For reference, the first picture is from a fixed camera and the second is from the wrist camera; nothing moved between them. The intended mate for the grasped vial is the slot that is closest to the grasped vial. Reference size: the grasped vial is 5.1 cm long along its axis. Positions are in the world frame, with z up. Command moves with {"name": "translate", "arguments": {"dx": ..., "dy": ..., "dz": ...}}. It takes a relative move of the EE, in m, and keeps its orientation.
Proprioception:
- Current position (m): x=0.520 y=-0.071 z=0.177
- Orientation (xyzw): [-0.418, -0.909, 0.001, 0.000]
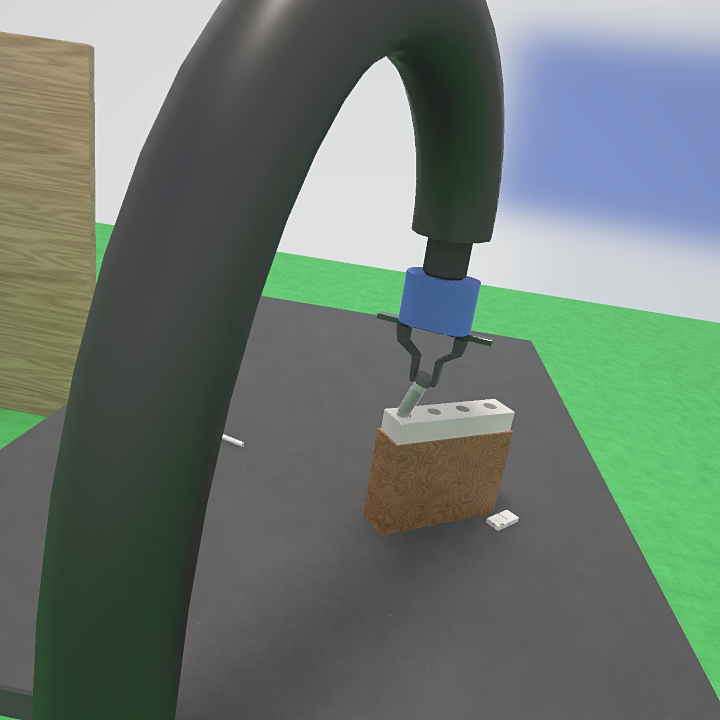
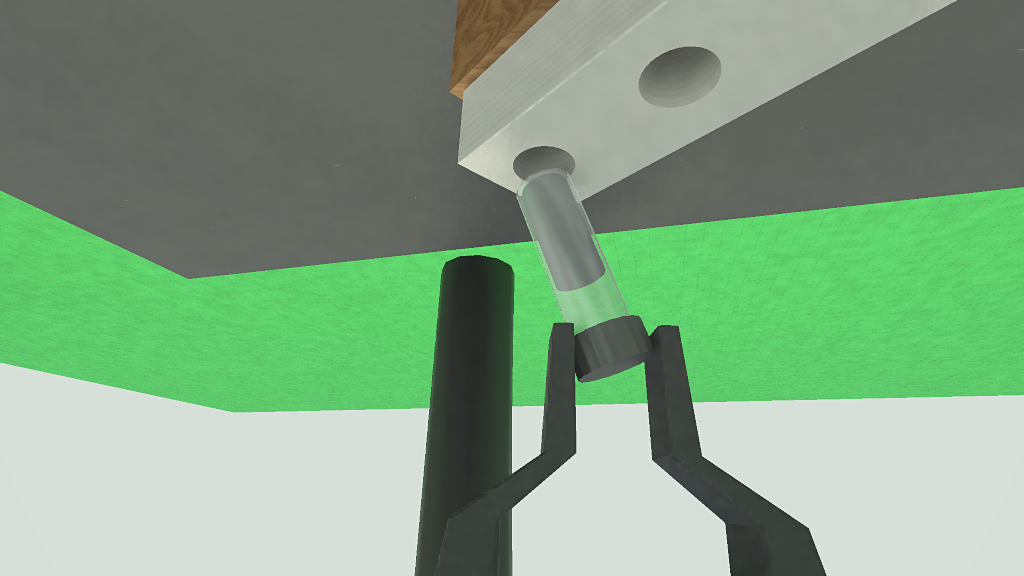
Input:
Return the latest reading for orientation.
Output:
[-0.418, -0.909, 0.001, 0.000]
